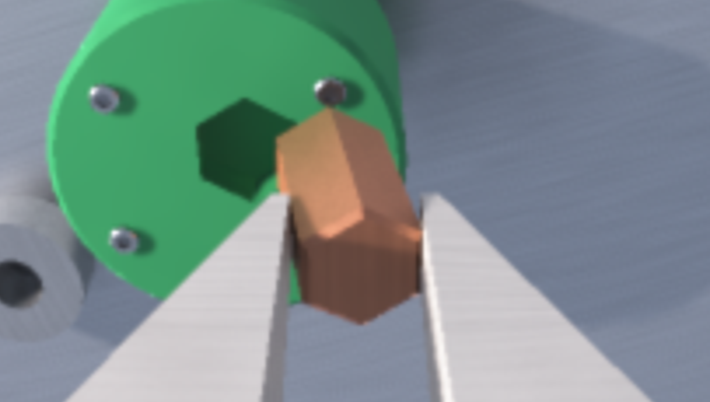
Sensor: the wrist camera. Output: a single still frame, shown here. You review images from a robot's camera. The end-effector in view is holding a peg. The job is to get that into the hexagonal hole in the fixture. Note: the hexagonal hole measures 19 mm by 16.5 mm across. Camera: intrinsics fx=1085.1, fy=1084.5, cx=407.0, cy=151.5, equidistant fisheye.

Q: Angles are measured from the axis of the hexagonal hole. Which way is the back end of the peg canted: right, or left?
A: It's canted right.
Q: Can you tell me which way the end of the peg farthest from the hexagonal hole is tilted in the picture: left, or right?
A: Right
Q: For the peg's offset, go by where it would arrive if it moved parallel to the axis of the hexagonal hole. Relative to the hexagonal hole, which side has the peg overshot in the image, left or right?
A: Right
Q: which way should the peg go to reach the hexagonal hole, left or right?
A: left
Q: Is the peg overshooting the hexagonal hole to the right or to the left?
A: right
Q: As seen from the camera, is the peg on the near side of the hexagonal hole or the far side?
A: near
